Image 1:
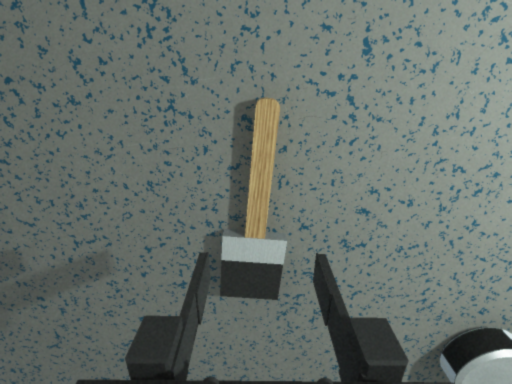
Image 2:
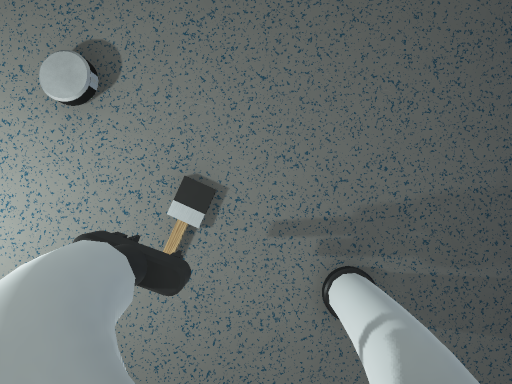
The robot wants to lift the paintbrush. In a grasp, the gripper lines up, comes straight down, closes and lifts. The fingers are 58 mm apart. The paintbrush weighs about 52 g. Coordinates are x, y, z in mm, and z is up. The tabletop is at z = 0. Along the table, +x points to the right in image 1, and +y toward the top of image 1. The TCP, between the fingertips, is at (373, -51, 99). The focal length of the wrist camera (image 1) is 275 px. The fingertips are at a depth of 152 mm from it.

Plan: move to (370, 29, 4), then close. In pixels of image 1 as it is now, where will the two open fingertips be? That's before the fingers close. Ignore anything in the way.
(219, 99) and (295, 100)

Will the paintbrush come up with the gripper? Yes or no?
Yes
